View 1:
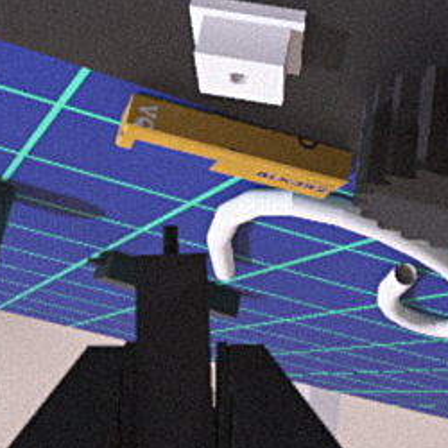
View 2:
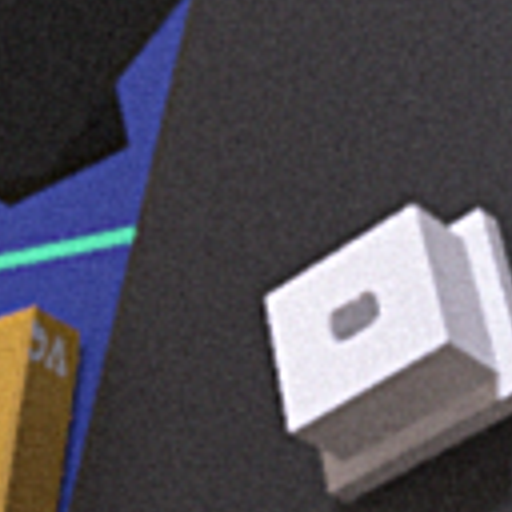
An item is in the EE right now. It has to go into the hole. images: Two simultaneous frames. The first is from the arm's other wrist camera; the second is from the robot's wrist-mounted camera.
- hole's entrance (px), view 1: (239, 79)
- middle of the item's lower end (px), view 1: (170, 229)
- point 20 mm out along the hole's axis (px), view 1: (216, 198)
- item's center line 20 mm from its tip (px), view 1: (173, 362)
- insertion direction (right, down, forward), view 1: [0.19, -0.90, 0.40]
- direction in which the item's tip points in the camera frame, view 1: [-0.05, -0.85, 0.52]
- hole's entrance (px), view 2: (352, 317)
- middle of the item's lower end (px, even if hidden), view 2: (101, 142)
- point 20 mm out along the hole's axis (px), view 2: (185, 213)
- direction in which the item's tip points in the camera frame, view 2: [0.63, 0.31, 0.71]
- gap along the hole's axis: 25.3 mm
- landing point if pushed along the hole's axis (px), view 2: (311, 275)
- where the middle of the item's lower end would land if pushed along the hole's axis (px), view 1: (202, 80)

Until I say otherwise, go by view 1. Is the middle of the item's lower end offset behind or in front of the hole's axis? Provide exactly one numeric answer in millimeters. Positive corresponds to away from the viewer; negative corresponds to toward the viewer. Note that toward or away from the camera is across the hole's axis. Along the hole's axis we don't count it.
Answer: 3.8

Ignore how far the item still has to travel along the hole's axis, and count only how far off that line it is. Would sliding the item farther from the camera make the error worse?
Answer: Yes

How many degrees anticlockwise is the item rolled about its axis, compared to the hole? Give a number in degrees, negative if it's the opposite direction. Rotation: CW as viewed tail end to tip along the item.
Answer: -4

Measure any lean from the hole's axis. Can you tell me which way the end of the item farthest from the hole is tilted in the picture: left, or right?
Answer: Right

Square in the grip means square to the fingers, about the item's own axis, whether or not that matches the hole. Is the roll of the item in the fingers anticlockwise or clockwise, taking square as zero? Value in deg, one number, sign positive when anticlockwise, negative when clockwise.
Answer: 0

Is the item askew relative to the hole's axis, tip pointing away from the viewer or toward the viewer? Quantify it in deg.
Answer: 9 deg away

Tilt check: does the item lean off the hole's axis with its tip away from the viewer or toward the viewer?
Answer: away

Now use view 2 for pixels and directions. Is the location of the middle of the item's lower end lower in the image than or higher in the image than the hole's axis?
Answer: higher

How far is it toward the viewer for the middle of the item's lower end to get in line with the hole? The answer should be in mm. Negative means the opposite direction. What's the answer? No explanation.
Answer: 6.9

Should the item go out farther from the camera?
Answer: No
